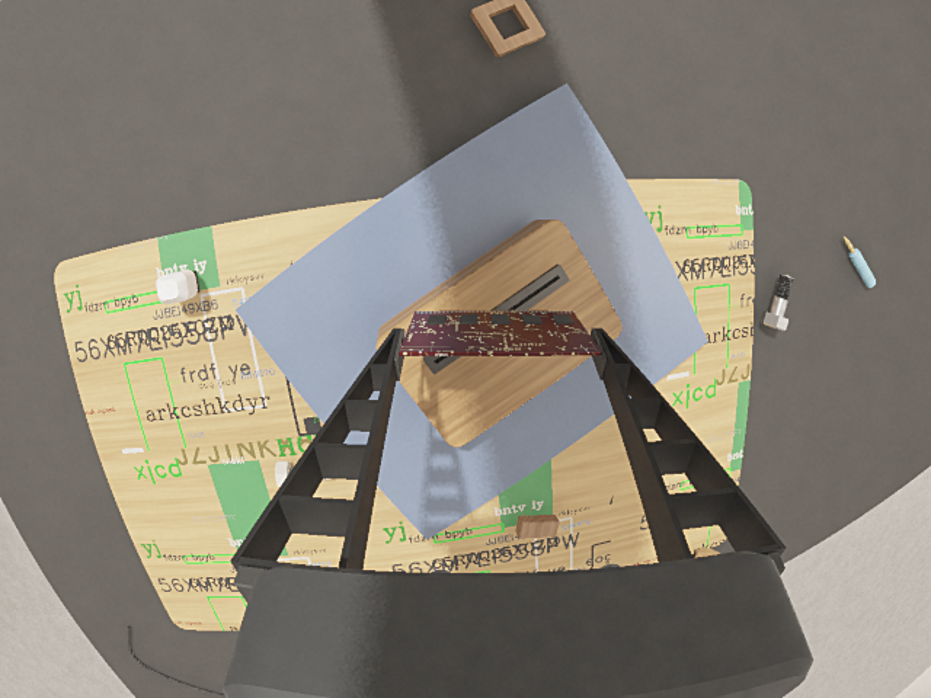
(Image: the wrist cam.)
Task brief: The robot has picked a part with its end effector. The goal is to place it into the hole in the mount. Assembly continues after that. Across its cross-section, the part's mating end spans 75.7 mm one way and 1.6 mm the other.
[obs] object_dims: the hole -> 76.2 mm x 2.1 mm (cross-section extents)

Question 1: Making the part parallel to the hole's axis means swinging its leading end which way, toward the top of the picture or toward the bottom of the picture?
down
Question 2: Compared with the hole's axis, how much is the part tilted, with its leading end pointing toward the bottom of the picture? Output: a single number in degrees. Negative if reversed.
-6
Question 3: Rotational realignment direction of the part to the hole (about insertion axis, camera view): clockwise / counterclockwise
counterclockwise
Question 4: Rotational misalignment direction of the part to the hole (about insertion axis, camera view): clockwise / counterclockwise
clockwise
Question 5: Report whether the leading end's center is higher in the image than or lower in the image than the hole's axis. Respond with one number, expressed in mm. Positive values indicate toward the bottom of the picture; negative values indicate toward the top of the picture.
-5.4
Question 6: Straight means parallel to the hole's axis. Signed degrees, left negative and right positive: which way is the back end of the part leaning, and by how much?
-9°
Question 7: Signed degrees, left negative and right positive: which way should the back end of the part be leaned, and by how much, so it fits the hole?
+9°
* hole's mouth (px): (497, 319)
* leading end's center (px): (494, 312)
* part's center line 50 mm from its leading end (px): (500, 348)
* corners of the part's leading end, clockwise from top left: (418, 310), (569, 310), (569, 314), (418, 314)
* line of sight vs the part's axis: 16 degrees
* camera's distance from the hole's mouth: 24.8 cm
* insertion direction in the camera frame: [-0.14, -0.23, 0.96]
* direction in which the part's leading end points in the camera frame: [0.01, -0.33, 0.94]
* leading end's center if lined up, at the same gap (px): (501, 323)
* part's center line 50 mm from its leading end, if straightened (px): (520, 334)
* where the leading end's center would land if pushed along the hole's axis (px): (490, 308)
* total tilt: 11 degrees
